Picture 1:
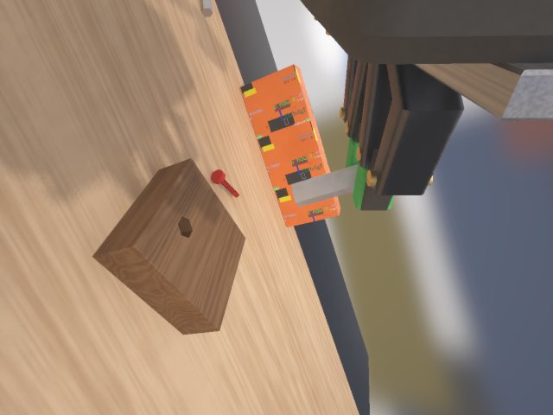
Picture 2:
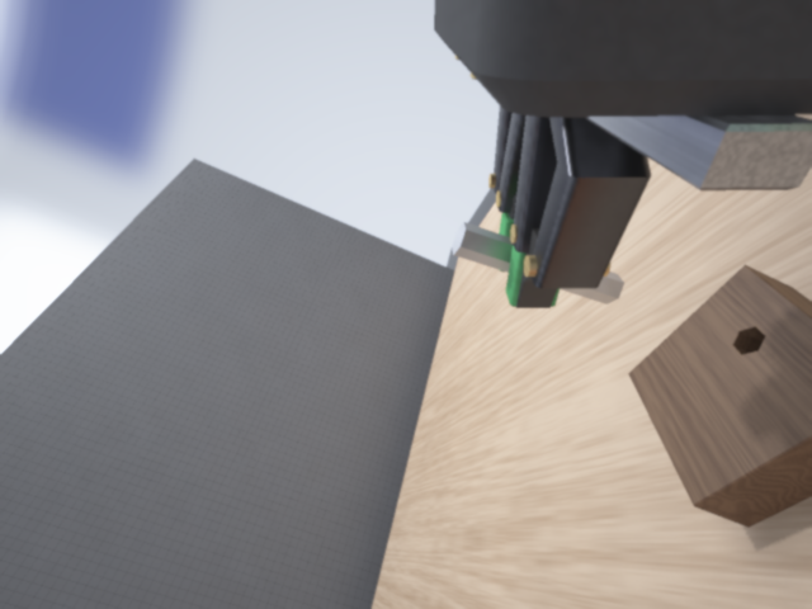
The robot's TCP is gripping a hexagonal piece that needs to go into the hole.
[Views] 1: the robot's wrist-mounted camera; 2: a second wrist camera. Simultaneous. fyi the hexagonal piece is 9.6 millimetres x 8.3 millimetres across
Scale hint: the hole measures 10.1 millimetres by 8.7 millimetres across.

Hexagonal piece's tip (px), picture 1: (295,195)
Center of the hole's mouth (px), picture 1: (185,227)
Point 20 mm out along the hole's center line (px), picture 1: (223,217)
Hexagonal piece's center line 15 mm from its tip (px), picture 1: (332,184)
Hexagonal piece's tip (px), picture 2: (612,289)
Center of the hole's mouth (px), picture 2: (748,340)
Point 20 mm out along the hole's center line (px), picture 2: (696,317)
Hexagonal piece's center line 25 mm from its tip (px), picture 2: (538,265)
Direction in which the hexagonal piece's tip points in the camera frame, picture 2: [0.94, 0.27, 0.18]
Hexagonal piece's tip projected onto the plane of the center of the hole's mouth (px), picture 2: (752,351)
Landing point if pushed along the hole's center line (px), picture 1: (190,223)
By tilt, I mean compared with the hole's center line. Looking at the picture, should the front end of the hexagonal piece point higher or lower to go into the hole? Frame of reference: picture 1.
higher
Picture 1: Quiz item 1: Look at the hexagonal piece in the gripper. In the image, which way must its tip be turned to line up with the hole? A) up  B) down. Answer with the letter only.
A
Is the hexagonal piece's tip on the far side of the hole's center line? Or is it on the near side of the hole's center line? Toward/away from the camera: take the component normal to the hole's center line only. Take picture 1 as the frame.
Far side
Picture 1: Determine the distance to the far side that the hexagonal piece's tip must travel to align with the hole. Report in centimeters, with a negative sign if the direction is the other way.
-0.41
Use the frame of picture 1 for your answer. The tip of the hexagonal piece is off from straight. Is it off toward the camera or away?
toward
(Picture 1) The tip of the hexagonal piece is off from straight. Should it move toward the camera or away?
away
